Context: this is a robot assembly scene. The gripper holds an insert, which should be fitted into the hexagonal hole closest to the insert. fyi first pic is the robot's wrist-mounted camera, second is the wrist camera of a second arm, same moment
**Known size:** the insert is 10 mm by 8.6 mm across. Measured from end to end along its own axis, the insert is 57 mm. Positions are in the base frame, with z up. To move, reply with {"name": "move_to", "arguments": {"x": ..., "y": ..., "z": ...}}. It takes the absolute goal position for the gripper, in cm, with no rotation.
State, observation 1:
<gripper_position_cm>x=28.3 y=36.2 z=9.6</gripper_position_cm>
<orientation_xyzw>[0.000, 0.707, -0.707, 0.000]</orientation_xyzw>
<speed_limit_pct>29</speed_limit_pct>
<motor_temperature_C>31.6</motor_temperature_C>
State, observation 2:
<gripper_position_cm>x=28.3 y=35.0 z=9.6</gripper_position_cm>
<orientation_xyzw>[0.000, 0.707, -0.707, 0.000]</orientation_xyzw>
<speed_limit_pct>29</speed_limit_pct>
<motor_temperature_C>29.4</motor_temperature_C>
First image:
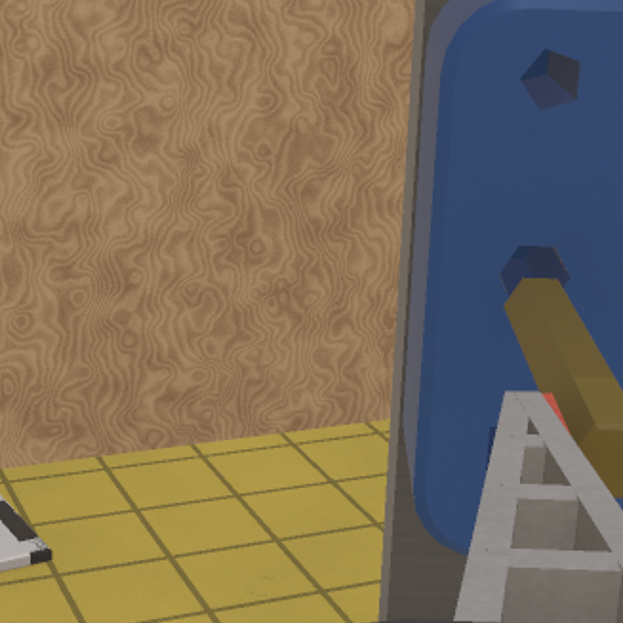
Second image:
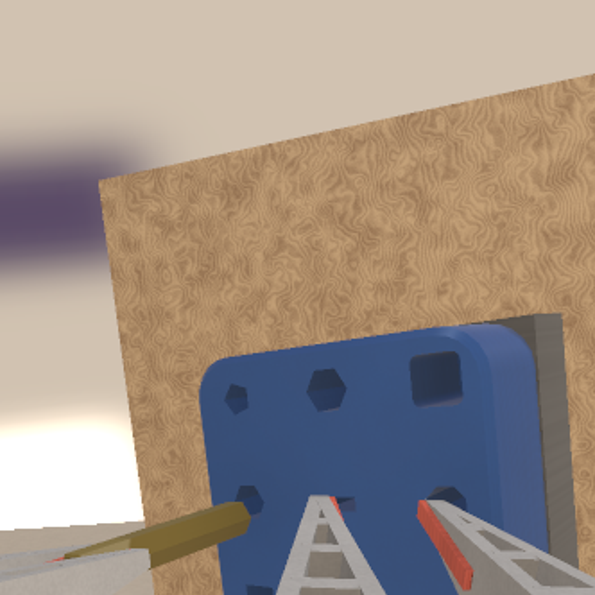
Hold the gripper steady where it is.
{"name": "move_to", "arguments": {"x": 28.3, "y": 35.0, "z": 9.6}}

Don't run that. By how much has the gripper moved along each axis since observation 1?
x=0.0 y=-1.2 z=0.0

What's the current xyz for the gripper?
x=28.3 y=35.0 z=9.6
